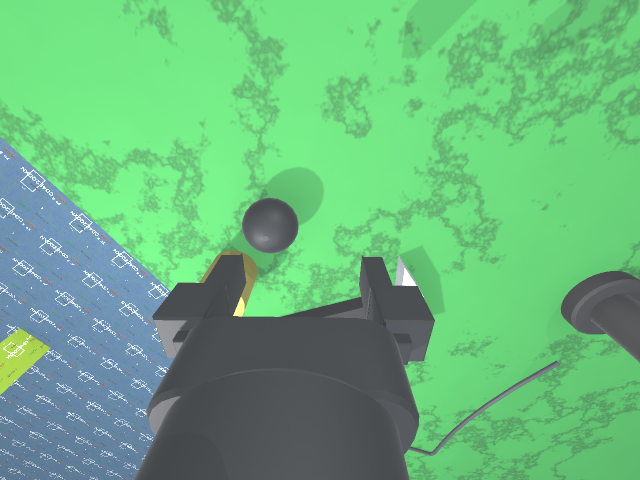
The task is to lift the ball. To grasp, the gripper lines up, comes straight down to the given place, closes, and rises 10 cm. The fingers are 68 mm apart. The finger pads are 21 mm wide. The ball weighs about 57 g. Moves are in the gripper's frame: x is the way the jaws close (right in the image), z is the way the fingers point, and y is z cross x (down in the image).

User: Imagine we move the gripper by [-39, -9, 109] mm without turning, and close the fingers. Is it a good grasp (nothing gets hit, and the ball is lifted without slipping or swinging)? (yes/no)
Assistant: no

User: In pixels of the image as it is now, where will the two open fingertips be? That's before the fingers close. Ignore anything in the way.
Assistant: [231, 193] and [304, 194]

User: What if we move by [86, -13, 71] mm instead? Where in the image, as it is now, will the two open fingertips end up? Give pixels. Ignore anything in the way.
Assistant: [373, 206] and [459, 208]

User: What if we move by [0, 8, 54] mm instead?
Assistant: [263, 237] and [350, 239]
